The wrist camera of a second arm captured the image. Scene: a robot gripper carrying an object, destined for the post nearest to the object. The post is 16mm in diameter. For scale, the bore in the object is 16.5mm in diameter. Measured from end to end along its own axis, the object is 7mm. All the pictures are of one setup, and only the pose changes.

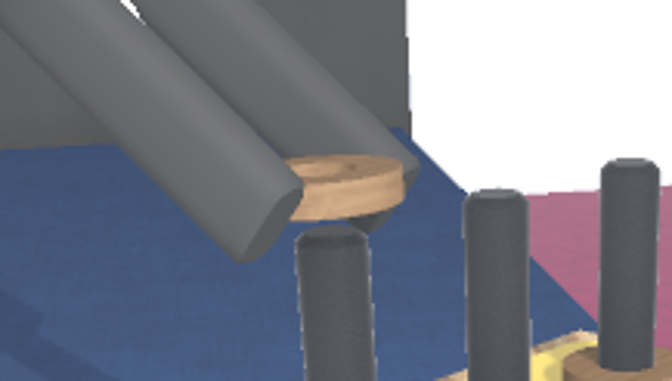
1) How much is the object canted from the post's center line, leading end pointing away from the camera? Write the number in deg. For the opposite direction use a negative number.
-1

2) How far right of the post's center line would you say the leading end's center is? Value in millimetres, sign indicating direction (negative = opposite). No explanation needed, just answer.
-1.9

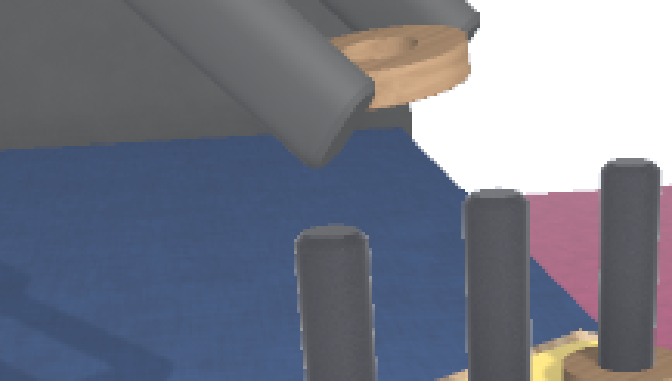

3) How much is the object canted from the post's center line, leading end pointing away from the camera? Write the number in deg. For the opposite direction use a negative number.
7

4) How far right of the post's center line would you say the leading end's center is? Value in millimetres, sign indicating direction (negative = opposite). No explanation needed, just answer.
12.9

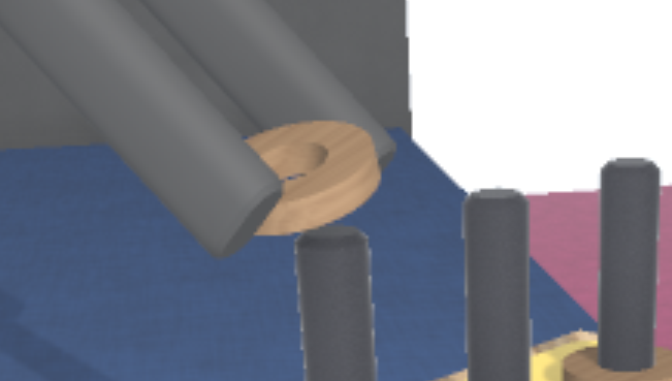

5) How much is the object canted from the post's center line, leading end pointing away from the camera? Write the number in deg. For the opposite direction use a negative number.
15

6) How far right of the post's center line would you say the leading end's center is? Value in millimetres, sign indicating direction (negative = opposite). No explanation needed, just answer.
-6.3

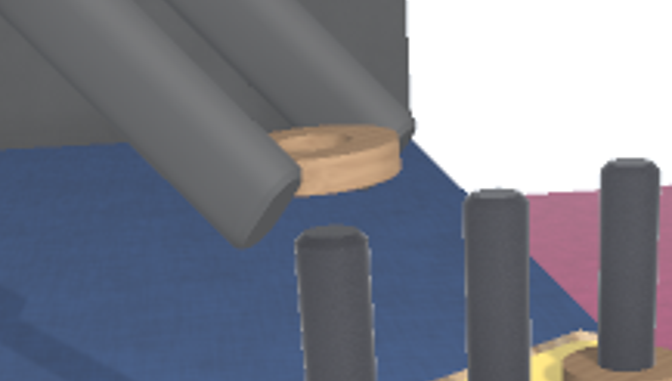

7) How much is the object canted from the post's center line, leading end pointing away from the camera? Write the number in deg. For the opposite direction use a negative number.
1

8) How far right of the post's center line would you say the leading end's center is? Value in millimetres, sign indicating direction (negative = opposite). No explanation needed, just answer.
-2.2

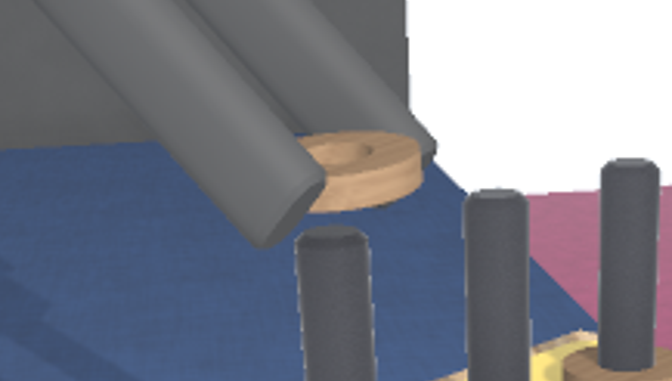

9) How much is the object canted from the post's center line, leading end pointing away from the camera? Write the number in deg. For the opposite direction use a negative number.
5

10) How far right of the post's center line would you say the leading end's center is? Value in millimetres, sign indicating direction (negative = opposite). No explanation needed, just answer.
2.3

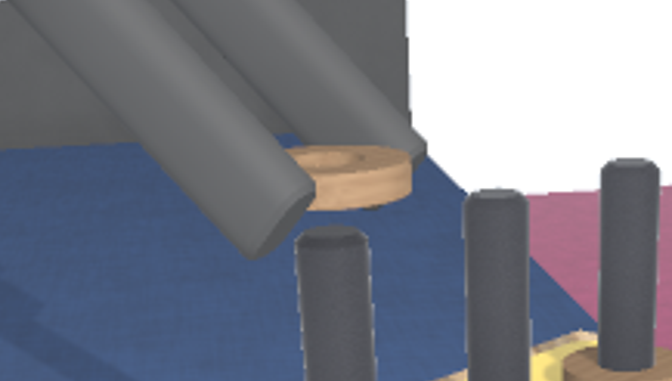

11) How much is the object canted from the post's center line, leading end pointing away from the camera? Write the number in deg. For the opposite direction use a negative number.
0

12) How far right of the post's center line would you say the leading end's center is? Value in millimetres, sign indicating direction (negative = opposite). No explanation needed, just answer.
0.0

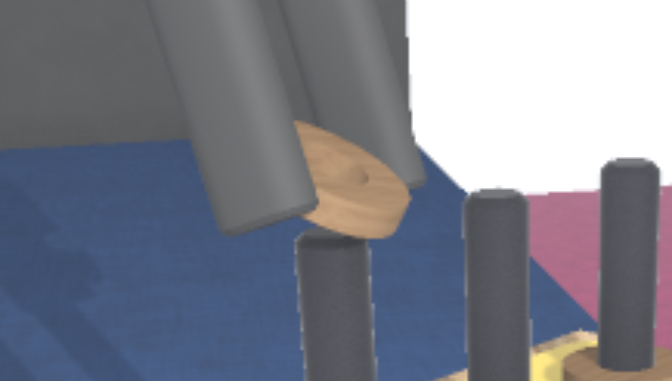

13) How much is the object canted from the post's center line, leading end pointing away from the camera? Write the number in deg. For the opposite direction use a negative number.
11

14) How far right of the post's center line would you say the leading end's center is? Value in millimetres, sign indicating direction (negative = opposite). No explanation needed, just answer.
-1.9

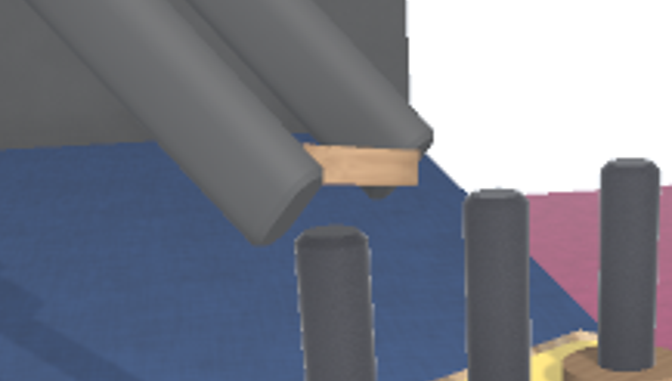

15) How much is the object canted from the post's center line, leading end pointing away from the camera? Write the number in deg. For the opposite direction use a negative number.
-9

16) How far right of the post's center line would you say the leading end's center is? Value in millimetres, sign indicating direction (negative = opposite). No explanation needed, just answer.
1.2
